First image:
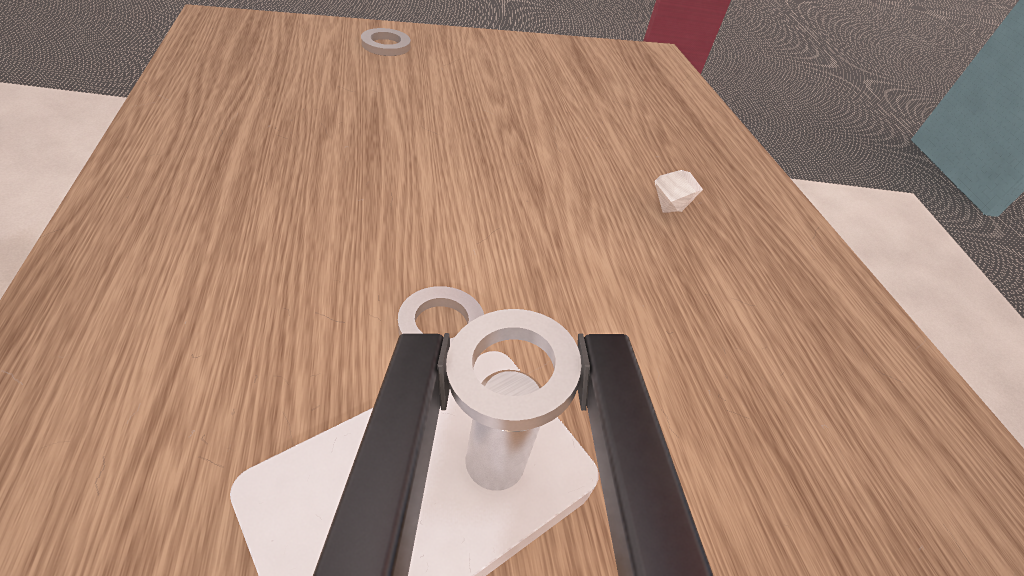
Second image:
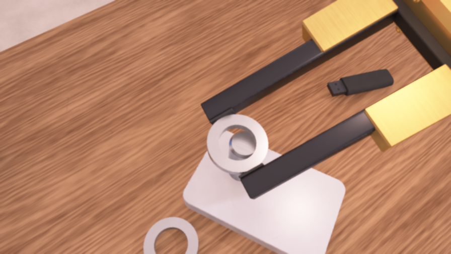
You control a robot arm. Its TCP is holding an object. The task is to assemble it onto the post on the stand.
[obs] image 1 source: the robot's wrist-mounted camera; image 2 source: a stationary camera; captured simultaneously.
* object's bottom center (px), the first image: [513, 371]
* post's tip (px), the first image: [513, 396]
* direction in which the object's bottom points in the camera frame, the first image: [0.00, 0.69, 0.73]
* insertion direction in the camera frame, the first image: [-0.14, 0.68, 0.72]
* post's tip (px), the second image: [244, 143]
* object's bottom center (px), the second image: [236, 145]
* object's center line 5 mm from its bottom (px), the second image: [237, 142]
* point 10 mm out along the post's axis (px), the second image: [246, 135]
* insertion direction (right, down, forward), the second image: [-0.02, 0.50, 0.87]
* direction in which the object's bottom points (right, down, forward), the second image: [-0.08, 0.39, 0.92]
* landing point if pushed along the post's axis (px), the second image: [236, 147]
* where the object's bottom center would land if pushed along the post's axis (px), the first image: [512, 377]

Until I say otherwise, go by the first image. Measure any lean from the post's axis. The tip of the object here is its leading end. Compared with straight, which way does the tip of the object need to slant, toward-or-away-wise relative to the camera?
Toward the camera

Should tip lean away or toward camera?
toward

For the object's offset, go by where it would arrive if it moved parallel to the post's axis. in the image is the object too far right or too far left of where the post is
too far left

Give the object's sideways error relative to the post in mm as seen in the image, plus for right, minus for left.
-1.5 mm

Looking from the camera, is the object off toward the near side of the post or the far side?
Far side

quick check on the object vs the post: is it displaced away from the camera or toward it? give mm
away from the camera, 5.7 mm
